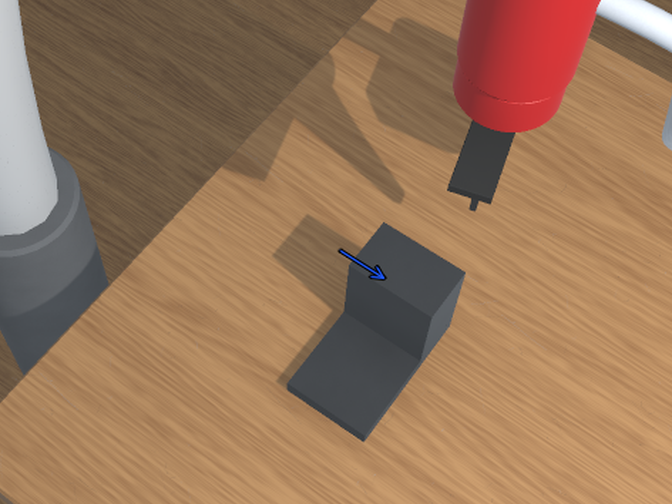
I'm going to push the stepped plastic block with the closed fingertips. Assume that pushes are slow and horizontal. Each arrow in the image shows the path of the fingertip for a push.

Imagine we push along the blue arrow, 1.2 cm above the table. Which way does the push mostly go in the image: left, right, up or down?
right

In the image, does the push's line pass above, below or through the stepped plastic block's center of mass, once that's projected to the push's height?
Above it

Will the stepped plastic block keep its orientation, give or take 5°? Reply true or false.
false
